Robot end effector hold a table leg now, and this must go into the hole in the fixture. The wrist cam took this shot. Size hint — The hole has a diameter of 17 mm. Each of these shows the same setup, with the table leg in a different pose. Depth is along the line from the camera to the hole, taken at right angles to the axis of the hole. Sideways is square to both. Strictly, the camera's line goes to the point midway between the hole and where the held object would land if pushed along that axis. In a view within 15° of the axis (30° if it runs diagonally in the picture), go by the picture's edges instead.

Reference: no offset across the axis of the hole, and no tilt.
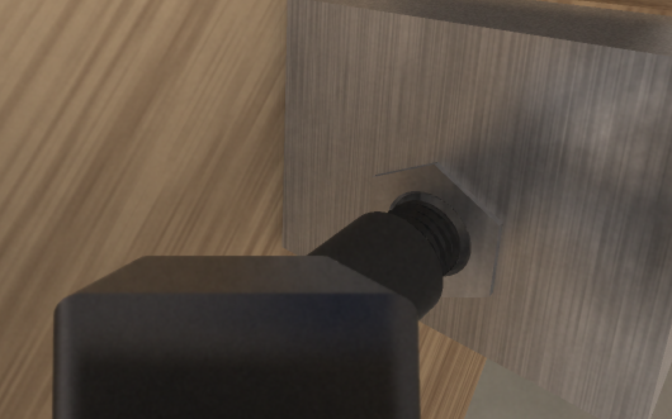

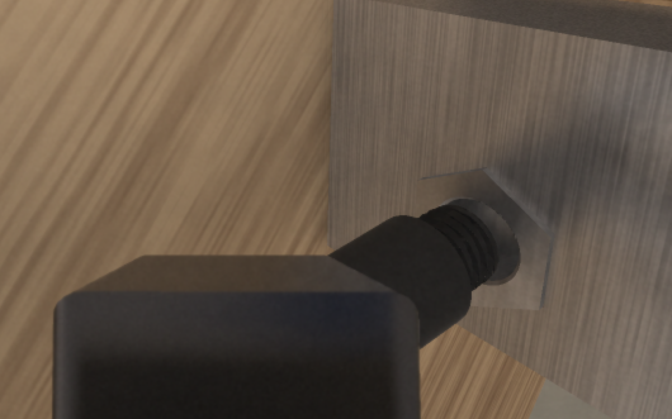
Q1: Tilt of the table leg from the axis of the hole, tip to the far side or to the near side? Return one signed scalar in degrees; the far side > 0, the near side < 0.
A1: -2
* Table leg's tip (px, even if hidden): (462, 241)
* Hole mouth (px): (474, 240)
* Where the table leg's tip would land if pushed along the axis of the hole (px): (474, 232)

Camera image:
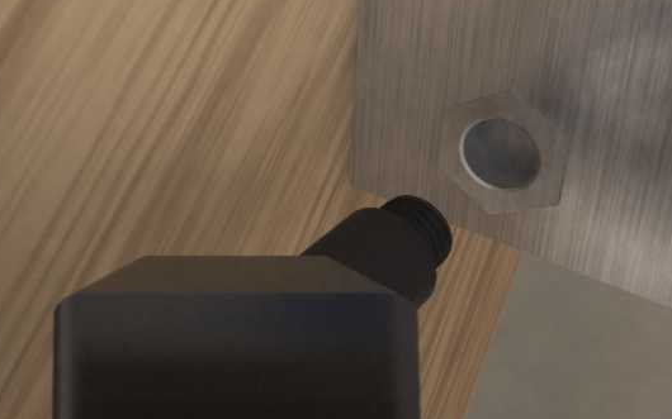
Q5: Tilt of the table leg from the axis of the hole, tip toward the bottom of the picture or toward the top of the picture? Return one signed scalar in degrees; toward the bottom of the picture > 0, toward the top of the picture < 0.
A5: -1
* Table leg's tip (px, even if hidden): (417, 229)
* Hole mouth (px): (498, 155)
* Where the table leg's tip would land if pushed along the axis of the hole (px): (473, 179)

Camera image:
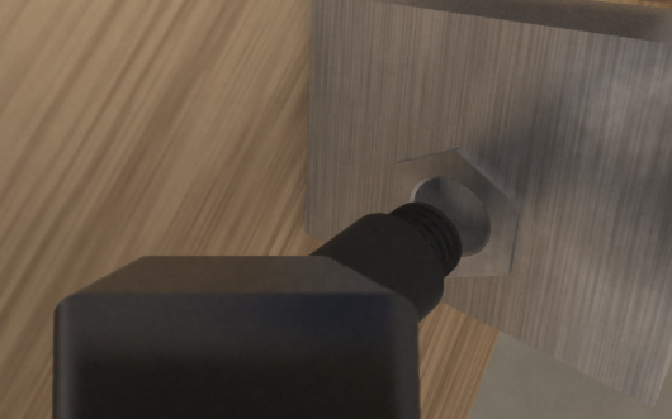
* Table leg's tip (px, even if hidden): (426, 236)
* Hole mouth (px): (448, 216)
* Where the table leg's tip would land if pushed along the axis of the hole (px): (449, 217)

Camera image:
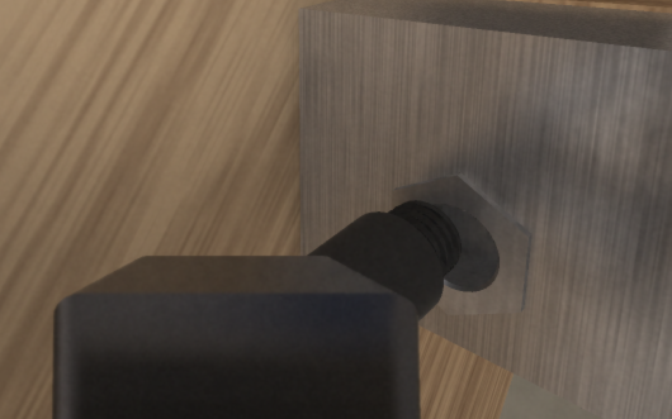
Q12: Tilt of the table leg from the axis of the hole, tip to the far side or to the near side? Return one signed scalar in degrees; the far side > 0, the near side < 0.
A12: 0
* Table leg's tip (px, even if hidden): (426, 235)
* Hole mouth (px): (452, 247)
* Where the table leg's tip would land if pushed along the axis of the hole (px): (426, 234)

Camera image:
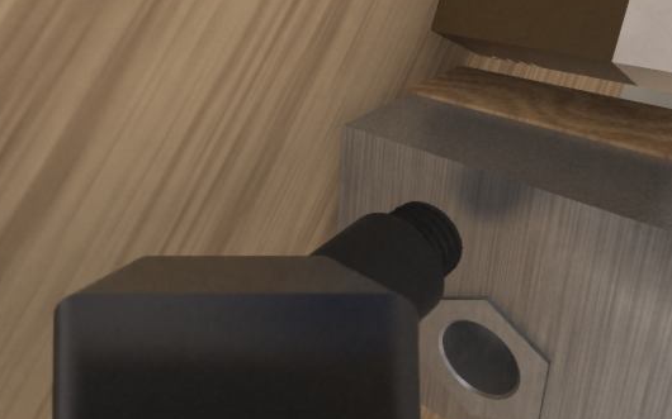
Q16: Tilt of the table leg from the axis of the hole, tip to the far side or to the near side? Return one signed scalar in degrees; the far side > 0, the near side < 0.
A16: 0
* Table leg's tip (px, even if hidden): (426, 236)
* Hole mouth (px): (477, 359)
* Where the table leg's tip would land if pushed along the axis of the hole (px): (453, 214)
